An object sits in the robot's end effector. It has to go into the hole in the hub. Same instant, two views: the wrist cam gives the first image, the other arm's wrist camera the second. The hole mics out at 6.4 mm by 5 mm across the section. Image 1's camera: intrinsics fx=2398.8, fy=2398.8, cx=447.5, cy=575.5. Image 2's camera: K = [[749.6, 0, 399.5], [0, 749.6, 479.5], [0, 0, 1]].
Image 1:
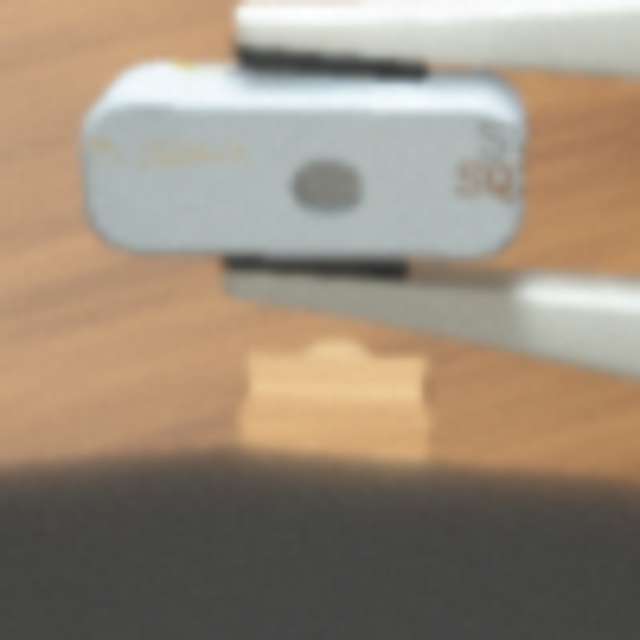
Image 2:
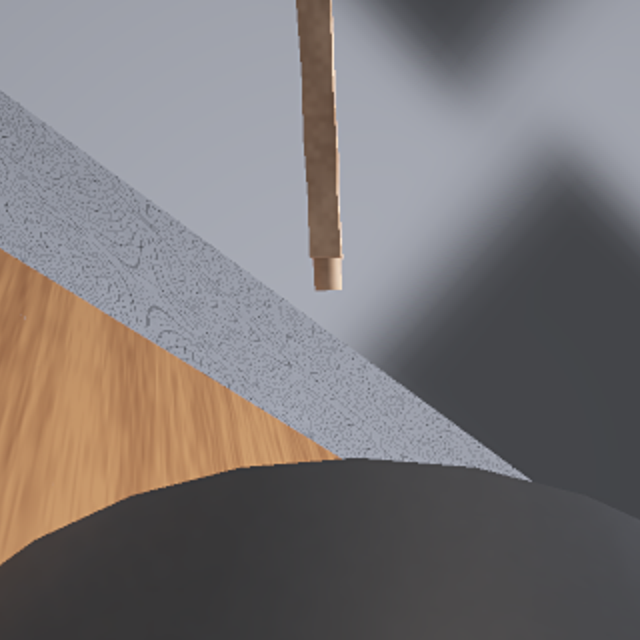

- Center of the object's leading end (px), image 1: (337, 366)
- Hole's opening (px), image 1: (327, 188)
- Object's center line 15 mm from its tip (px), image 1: (334, 426)
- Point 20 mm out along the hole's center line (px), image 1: (308, 238)
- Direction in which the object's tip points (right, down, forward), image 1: [-0.03, -0.38, 0.93]
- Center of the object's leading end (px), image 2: (328, 290)
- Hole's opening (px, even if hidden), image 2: (380, 482)
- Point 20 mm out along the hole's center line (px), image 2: (378, 363)
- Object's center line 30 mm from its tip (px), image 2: (318, 77)
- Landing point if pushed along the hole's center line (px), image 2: (335, 487)
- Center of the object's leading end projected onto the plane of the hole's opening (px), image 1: (363, 270)

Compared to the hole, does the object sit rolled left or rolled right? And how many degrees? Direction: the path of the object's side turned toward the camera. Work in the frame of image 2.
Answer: Left, 2°

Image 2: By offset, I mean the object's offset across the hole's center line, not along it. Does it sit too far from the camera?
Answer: No.

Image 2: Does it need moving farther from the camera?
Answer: Yes.

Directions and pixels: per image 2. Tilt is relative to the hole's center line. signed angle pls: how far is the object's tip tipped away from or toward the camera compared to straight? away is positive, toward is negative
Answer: +4°

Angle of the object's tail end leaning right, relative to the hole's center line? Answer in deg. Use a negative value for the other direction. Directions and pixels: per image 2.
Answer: -1

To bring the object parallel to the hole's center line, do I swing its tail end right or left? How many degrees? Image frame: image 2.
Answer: Right, 1°
